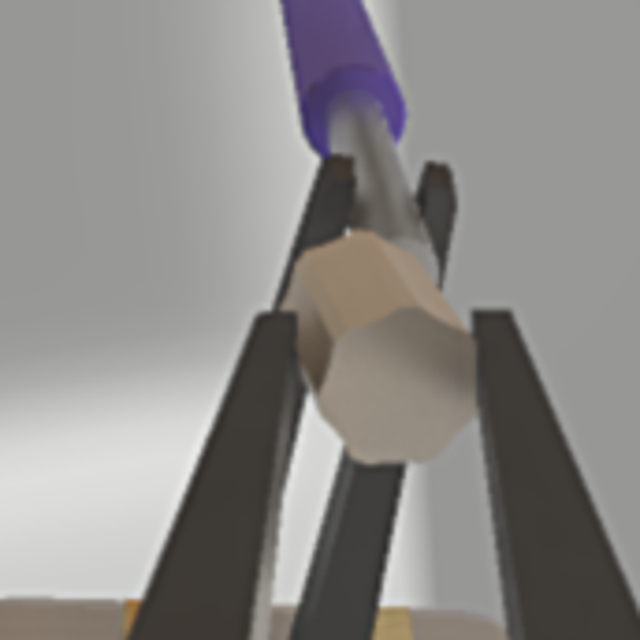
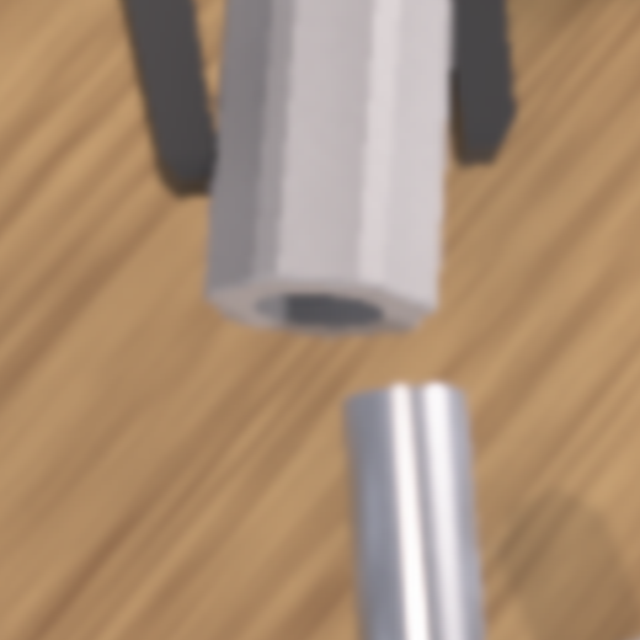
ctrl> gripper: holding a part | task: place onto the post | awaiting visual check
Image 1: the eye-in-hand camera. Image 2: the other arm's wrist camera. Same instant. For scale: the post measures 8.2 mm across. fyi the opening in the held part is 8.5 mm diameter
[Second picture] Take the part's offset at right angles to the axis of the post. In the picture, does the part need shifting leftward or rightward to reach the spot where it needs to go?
It needs shifting rightward.

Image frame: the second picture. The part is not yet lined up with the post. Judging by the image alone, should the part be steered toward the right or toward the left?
Toward the right

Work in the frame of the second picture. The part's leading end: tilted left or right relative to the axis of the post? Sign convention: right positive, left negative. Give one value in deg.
-7

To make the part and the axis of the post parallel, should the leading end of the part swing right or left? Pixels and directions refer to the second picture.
right

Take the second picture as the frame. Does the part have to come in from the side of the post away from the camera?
No

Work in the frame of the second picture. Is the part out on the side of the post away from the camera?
No

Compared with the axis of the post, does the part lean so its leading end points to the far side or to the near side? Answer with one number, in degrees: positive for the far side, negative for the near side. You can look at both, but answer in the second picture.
-1

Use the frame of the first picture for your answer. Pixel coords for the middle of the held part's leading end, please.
(354, 303)

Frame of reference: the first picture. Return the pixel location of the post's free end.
(399, 276)

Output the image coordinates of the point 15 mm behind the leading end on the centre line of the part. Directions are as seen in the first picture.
(387, 361)

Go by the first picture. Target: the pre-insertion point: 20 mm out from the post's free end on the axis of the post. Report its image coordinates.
(421, 351)

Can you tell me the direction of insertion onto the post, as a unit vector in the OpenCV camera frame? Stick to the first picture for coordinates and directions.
[-0.09, -0.26, 0.96]

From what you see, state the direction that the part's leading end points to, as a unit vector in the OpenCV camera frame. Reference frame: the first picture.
[-0.22, -0.25, 0.94]

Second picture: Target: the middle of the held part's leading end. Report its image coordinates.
(319, 310)

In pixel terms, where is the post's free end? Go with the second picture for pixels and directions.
(403, 399)

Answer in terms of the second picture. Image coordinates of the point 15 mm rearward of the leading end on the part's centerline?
(333, 89)

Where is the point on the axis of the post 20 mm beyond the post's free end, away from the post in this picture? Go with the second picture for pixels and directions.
(382, 103)

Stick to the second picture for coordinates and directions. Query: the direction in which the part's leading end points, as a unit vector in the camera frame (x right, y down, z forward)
[-0.05, 0.97, -0.23]

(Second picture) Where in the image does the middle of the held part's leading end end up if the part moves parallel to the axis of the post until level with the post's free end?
(325, 401)

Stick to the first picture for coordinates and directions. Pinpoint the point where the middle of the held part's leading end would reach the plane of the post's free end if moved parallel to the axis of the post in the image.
(350, 281)
